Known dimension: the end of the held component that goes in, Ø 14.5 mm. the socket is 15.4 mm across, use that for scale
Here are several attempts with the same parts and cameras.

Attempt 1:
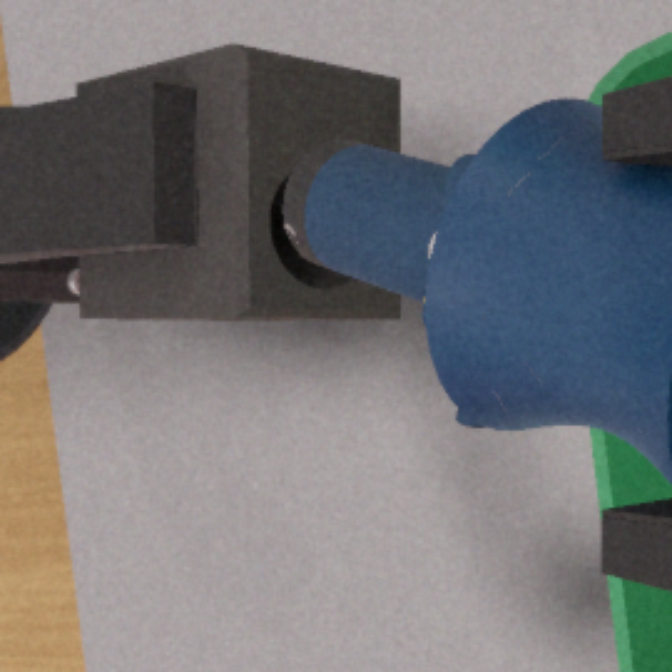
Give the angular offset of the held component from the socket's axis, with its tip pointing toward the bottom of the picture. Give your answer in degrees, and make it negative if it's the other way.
-15

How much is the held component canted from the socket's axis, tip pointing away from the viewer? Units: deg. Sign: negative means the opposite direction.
-1

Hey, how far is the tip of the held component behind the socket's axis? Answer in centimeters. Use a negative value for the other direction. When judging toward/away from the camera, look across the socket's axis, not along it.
-0.69

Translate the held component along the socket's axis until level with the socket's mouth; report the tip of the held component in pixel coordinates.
(272, 208)

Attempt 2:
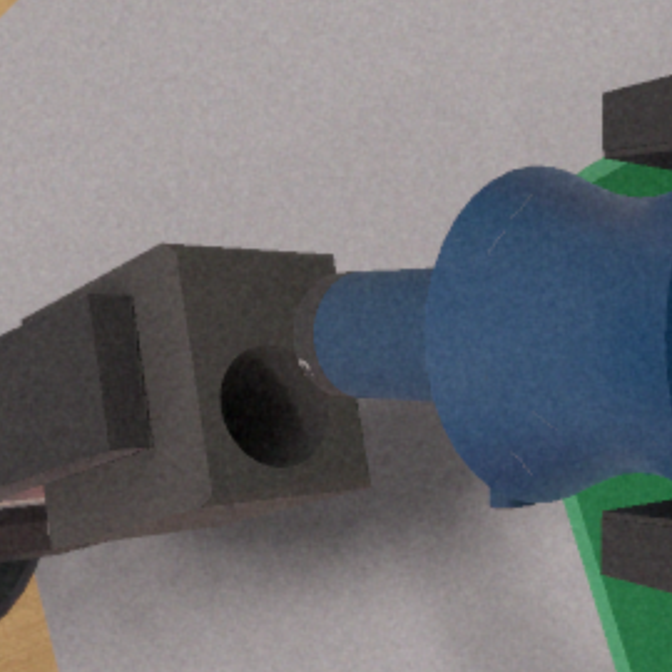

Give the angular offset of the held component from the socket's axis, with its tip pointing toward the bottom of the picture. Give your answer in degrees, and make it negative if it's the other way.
-13

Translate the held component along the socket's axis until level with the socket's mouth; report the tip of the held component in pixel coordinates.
(269, 363)

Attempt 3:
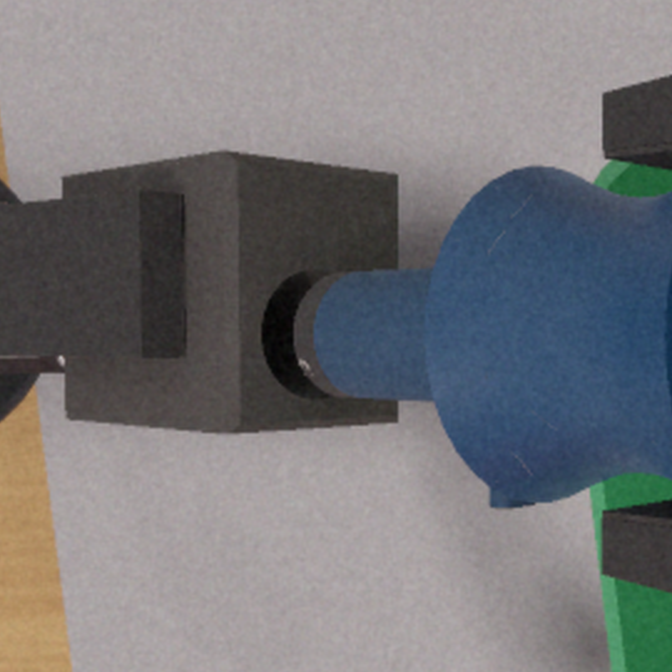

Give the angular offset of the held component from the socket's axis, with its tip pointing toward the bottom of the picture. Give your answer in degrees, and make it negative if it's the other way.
0

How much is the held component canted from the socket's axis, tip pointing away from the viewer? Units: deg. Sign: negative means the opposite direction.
0

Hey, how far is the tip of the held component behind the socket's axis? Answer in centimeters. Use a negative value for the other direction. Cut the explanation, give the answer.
0.00

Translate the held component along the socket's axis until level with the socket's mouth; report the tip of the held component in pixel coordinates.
(316, 334)
